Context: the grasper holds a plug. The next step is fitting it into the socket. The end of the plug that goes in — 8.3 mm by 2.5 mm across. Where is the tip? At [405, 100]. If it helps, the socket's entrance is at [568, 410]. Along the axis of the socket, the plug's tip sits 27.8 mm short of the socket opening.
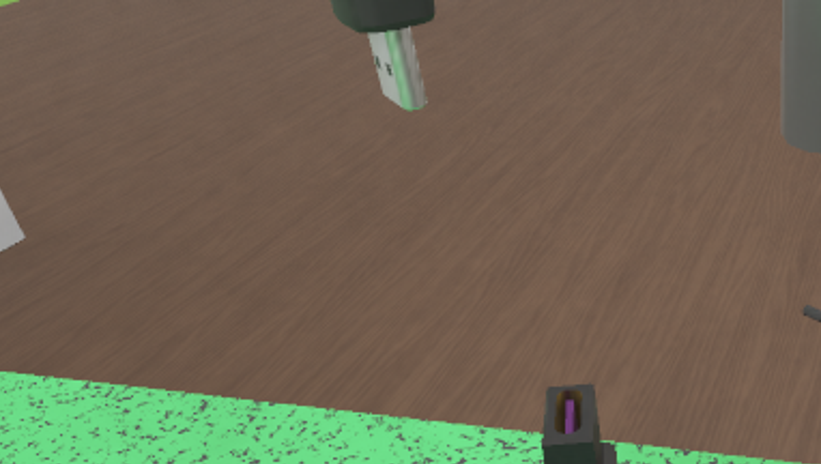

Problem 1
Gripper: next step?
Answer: Turn the plug 27 degrees clockwise, as seen from its rear end. Shift the plug 10.2 mm right and 15.8 mm to the near side. Then guide it straight in.
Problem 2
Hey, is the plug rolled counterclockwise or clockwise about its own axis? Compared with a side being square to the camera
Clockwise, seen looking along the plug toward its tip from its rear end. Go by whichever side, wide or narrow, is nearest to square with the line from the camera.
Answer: Counterclockwise
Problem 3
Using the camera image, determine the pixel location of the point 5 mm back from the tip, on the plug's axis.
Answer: [391, 43]
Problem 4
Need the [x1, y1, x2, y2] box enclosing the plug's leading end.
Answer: [384, 90, 427, 111]
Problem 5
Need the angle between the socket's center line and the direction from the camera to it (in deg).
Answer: 58 degrees
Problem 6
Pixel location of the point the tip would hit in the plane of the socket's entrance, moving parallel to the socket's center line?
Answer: [462, 355]
